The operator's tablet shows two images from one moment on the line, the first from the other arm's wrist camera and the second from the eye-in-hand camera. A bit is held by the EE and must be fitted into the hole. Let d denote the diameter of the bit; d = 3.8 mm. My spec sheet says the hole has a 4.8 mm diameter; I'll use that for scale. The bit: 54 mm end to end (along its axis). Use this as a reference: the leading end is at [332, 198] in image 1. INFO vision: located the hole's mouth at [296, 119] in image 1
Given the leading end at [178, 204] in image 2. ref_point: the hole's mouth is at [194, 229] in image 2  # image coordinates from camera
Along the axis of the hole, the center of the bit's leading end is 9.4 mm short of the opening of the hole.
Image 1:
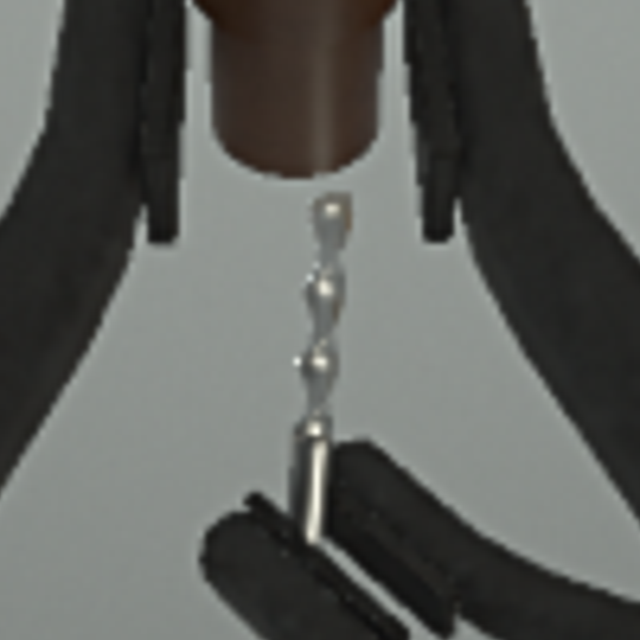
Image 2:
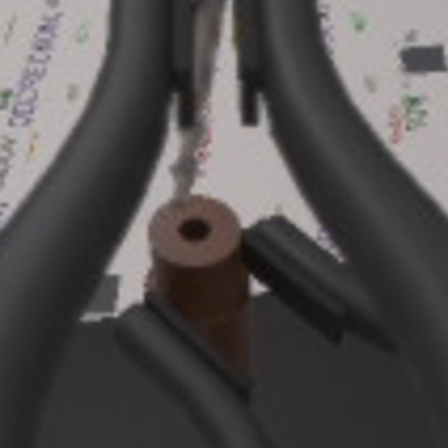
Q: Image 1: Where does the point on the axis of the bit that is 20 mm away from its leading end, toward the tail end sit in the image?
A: [318, 359]
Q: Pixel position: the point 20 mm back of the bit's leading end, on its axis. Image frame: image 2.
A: [191, 120]
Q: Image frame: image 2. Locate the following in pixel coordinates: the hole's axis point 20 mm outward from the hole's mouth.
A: [189, 145]
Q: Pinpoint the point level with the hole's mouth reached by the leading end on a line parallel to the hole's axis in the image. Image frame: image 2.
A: [181, 241]
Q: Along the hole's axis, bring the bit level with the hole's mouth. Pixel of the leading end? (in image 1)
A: [332, 122]
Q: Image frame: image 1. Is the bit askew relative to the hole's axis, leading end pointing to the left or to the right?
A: right
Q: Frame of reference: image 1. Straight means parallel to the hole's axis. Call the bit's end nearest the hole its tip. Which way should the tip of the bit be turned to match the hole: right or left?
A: Left
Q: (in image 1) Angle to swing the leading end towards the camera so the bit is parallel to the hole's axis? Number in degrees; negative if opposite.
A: 8
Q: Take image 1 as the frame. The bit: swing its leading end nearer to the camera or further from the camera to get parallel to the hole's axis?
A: nearer
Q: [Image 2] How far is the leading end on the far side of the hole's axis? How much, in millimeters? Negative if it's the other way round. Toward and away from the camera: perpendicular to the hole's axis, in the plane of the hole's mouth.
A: -2.2
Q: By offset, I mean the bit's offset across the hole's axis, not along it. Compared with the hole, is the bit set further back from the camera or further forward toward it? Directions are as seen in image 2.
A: Further forward
